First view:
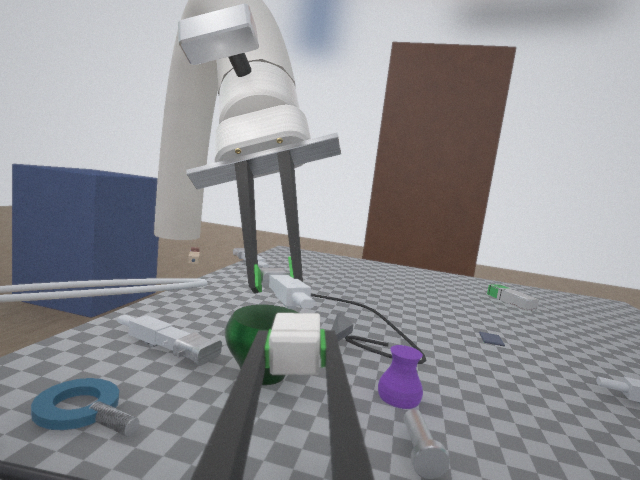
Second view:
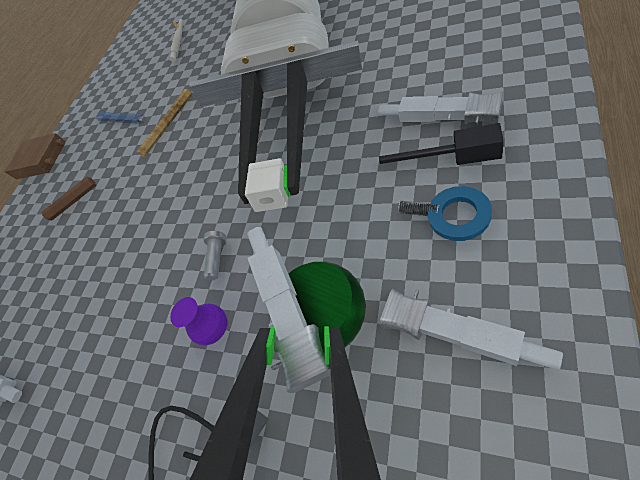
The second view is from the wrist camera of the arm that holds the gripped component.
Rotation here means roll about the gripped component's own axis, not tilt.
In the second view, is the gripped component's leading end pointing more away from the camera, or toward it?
Away
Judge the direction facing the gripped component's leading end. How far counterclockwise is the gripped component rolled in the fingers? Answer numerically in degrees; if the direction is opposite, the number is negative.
-18
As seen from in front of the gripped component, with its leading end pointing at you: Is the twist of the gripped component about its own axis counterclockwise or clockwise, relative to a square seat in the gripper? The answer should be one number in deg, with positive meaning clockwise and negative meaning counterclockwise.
+18
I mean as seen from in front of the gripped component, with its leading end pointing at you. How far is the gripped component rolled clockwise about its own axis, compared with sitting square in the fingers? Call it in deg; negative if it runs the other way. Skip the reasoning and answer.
+18
